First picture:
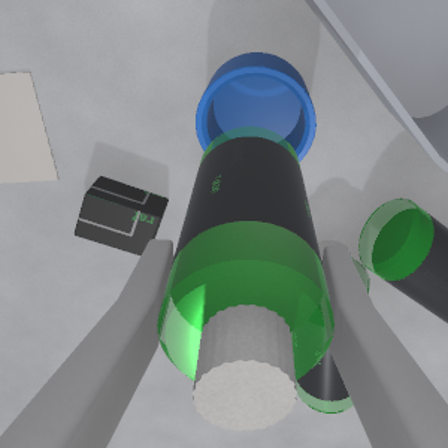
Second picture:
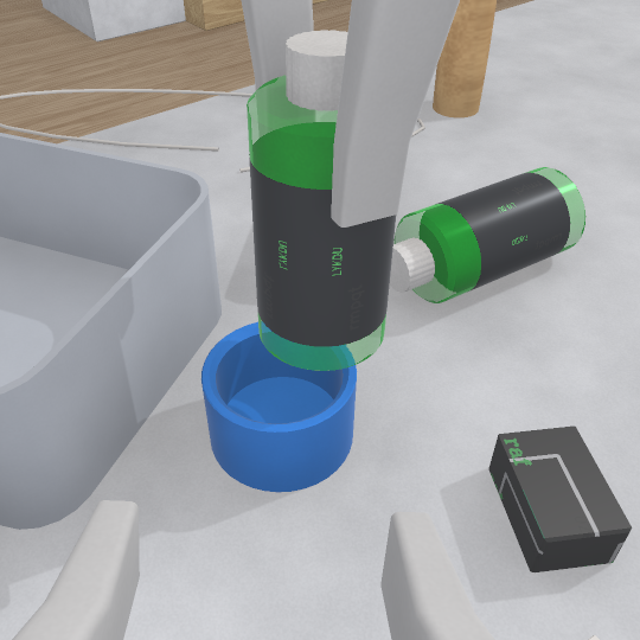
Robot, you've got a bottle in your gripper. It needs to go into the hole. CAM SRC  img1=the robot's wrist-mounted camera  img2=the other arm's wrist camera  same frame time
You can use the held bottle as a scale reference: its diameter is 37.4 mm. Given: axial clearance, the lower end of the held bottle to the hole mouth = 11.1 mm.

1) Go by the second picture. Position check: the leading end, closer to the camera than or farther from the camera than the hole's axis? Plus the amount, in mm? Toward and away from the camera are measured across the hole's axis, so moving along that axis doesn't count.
Farther, 4.6 mm
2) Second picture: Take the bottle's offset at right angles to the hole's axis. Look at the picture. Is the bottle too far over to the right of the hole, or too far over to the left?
right
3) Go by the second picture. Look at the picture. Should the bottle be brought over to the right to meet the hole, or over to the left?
left
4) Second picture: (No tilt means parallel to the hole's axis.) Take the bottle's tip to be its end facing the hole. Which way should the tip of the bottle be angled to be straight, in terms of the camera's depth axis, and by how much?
Away from the camera, 2°
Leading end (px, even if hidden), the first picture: [250, 170]
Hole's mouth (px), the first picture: [255, 126]
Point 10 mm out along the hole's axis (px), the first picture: [255, 135]
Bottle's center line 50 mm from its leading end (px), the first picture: [248, 262]
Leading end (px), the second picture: [321, 332]
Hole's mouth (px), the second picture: [279, 369]
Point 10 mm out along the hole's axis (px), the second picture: [278, 346]
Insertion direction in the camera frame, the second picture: [0.01, 0.77, 0.64]
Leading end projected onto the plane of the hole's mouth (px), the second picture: [321, 358]
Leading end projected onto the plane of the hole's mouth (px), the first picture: [251, 157]
